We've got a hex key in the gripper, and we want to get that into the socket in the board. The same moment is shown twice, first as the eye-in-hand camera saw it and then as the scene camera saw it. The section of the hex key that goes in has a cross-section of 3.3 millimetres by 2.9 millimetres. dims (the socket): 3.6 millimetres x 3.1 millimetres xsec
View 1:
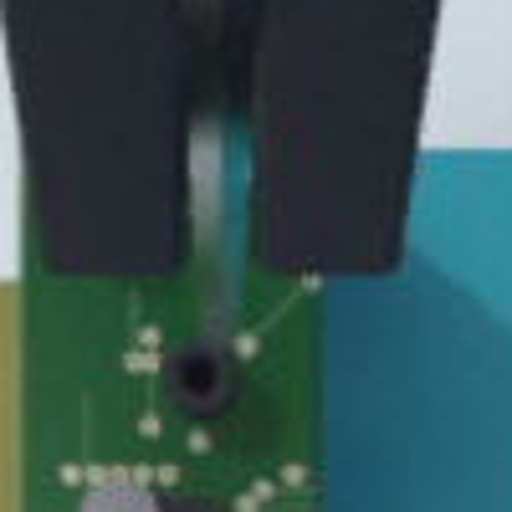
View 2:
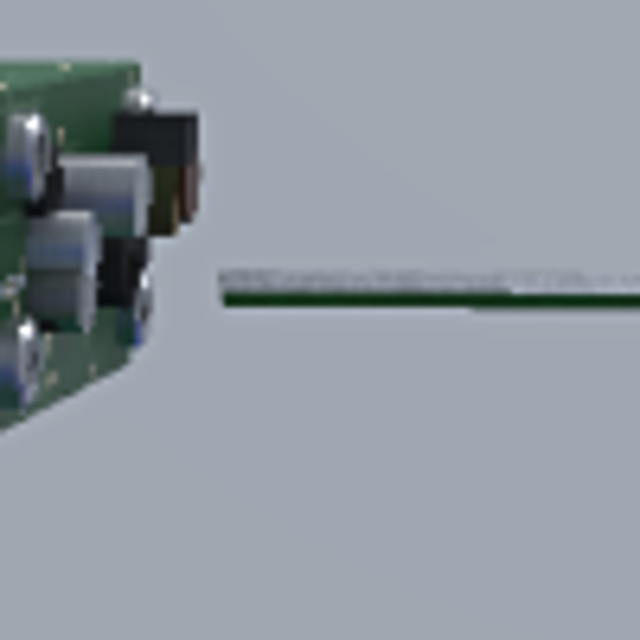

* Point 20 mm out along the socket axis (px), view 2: (373, 270)
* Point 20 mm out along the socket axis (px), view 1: (195, 337)
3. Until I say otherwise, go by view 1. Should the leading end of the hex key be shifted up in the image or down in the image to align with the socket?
Down
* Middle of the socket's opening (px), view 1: (199, 375)
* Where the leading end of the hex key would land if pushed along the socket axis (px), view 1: (219, 346)
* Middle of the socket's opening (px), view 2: (134, 268)
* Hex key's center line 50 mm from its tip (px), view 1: (219, 168)
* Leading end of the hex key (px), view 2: (223, 287)
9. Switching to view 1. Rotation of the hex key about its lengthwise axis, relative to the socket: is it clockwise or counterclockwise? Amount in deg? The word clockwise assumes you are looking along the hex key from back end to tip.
Unclear from this view: somewhere between 4° clockwise and 28° counterclockwise. I'd look again from closer, or from another side.
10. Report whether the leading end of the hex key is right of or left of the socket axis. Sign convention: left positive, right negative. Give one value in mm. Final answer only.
-1.8
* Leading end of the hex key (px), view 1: (219, 333)
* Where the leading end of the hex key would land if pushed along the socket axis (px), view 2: (139, 287)
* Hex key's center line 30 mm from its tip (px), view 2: (578, 291)
